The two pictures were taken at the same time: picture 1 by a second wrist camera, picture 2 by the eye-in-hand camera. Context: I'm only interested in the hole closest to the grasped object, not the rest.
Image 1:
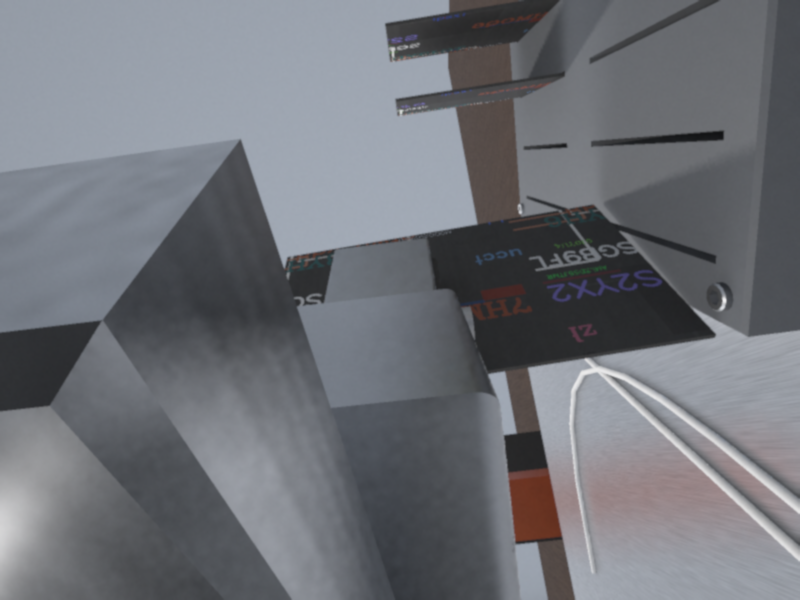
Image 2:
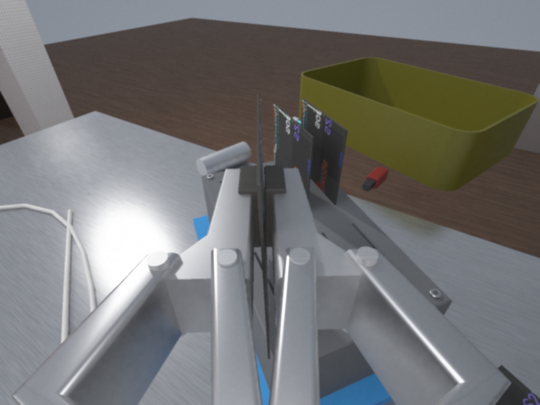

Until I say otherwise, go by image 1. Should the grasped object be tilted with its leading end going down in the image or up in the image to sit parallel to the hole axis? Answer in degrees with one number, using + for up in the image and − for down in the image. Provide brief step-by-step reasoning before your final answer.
Leading end at (642, 257)
30 mm back along its center line: (511, 279)
If it were straight, that would be at (510, 275)
The difference has a component of 3.9 px down in the image
At about 4.35 px/mm, that's 3.9 / 4.35 = 0.9 mm
Its tail end leans asin(0.9 / 30) = 2° that way, so its leading end points up in the image
So: -2
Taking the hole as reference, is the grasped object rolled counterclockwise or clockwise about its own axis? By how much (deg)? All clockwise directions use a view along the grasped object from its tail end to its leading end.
clockwise, 20°
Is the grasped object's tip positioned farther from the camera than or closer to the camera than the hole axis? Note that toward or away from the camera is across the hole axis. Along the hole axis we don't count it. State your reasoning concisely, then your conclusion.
Image 1: leading end at (642, 257), hole at (639, 234)
Image 2: leading end at (267, 299), hole at (273, 291)
Let g be the gap along the axis, d the offset away from image 1's camera, and s the offset downward in image 1
s ≈ 5.3 mm
In image 1 it looks -0.3 mm out along the axis: 0.9 g + 0.43 d - 0.01 s = -0.3
In image 2 it looks -2.9 mm across the axis (right is positive): -0.6 d - 0.8 s = -2.9
Solving: g = 0.8 mm, d = -2.2 mm
So: closer
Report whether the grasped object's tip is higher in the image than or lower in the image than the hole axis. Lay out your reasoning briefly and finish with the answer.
Leading end at (642, 257), hole at (639, 234)
Gap along the axis ≈ 0.9 mm
Pushed straight in, it lands at (646, 256)
Its miss has a component of 23.2 px down in the image
Scale that way ≈ 4.37 px/mm
Offset = 23.2 / 4.37 = 5.3 mm
So: lower
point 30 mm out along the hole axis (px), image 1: (509, 252)
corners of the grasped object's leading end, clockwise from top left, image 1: (596, 206), (712, 329), (711, 332), (596, 209)
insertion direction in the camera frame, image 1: [0.99, -0.13, -0.05]
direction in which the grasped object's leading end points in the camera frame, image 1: [0.99, -0.16, -0.04]
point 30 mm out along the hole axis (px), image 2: (273, 247)
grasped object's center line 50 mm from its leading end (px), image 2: (263, 220)
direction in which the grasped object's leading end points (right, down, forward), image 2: [0.02, 0.77, 0.64]
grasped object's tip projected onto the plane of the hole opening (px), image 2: (267, 300)
